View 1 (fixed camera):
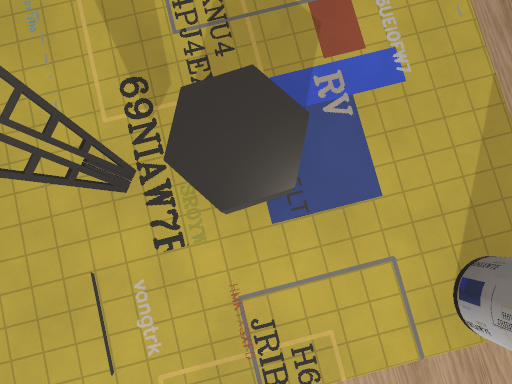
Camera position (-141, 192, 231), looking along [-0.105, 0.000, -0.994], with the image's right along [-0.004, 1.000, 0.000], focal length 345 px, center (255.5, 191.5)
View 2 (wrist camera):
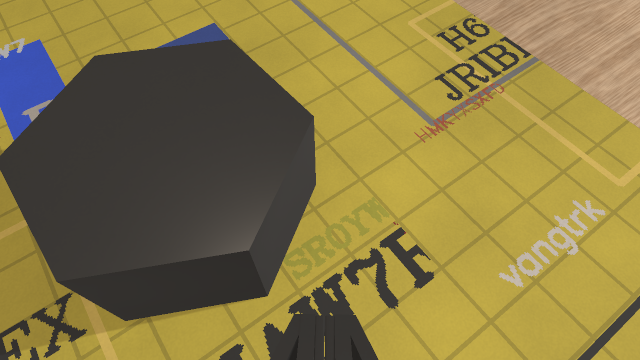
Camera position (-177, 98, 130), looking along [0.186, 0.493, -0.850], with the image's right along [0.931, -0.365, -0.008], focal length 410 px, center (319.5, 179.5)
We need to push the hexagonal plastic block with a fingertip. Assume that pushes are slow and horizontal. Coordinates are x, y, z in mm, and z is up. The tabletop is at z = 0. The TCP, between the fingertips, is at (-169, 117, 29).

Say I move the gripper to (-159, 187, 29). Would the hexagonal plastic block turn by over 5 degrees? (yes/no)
yes

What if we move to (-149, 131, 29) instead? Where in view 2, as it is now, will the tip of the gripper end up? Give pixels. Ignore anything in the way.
(377, 251)

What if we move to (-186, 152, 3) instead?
(236, 264)

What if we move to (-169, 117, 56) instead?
(325, 301)
